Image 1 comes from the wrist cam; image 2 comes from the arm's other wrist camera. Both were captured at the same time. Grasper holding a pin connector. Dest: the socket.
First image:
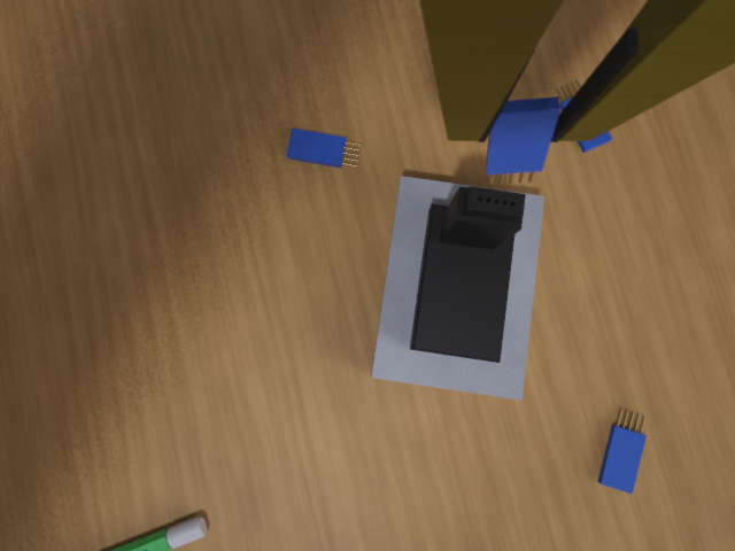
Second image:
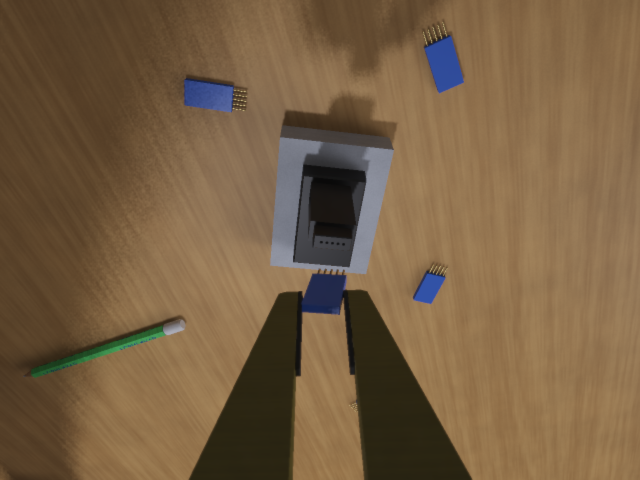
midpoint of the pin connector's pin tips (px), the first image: (510, 181)
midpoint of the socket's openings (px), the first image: (496, 201)
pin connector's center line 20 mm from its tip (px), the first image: (519, 139)
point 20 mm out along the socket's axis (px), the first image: (514, 181)
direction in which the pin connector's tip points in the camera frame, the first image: [0.15, 0.33, 0.93]
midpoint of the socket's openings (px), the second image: (332, 243)
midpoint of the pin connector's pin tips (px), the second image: (331, 270)
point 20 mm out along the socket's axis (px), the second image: (333, 270)
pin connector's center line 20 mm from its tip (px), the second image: (325, 292)
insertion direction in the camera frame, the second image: [-0.01, -0.56, 0.83]
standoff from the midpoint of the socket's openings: 19.8 mm
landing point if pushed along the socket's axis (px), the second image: (330, 243)
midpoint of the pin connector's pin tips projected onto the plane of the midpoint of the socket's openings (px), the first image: (493, 200)

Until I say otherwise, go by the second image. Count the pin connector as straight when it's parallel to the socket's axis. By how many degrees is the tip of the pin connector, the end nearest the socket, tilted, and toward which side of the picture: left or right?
8° to the right

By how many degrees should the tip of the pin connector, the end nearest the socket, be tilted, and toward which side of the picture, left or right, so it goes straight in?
8° to the left

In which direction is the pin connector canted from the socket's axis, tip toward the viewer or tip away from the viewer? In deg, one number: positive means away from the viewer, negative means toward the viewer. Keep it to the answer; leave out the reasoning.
13

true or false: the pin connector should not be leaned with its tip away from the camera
true

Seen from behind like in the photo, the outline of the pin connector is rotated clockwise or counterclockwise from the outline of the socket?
counterclockwise

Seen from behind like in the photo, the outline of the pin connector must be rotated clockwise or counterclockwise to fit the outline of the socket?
clockwise
